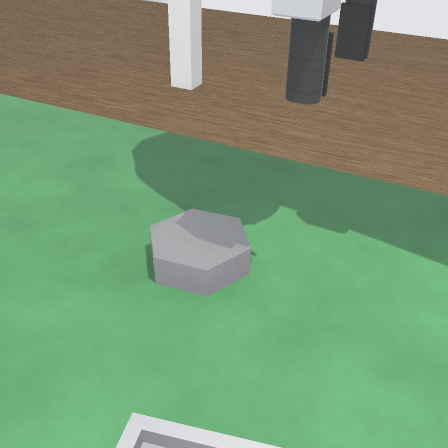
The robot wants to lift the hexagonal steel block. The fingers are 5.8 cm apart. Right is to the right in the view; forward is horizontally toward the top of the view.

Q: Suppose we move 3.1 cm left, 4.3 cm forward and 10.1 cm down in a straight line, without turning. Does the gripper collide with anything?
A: Yes.
